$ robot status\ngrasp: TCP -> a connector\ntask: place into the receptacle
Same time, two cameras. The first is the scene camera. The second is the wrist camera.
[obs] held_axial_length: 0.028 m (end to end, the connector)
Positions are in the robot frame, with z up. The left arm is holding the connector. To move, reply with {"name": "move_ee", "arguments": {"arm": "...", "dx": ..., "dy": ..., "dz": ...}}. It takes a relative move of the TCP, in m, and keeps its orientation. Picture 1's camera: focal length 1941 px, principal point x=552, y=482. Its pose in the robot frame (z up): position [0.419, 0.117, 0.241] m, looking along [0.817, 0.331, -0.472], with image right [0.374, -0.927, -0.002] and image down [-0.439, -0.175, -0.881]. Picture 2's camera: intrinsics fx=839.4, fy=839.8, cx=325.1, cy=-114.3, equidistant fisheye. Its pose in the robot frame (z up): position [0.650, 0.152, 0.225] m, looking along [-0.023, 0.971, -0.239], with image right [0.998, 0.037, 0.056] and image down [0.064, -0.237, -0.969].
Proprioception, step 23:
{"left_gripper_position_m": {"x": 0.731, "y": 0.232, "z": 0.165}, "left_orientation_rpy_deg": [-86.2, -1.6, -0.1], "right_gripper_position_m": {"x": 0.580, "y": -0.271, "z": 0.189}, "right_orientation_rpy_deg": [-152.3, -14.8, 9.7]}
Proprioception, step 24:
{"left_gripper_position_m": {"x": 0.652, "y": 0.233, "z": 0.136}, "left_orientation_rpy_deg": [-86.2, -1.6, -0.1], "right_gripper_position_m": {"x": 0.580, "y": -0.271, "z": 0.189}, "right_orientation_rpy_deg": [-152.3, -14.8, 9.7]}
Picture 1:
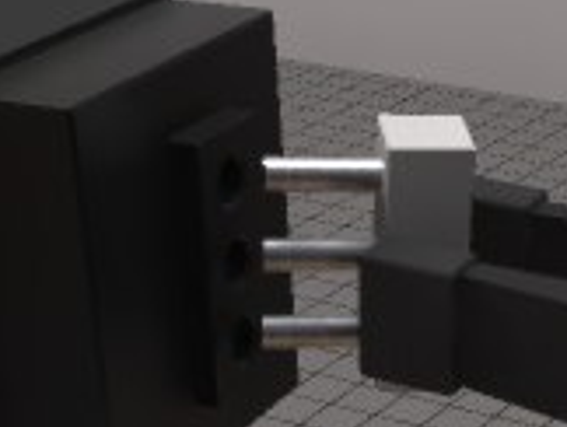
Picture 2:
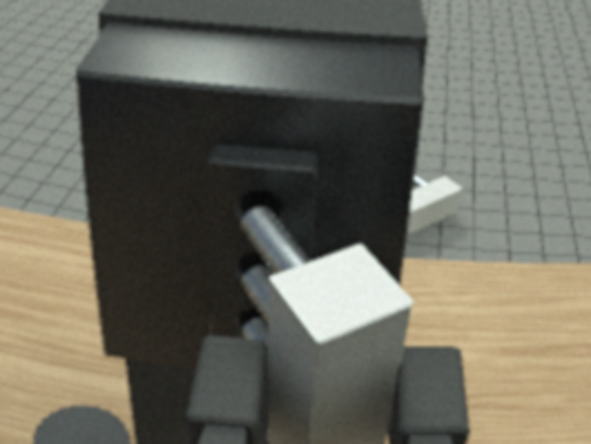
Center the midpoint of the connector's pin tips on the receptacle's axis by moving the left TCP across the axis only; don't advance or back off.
{"name": "move_ee", "arguments": {"arm": "left", "dx": 0.000, "dy": 0.000, "dz": -0.002}}
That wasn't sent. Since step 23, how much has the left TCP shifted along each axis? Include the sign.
{"x": -0.079, "y": 0.001, "z": -0.029}
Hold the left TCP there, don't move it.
{"name": "move_ee", "arguments": {"arm": "left", "dx": 0.000, "dy": 0.000, "dz": 0.000}}
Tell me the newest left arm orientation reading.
[-86.2, -1.6, -0.1]
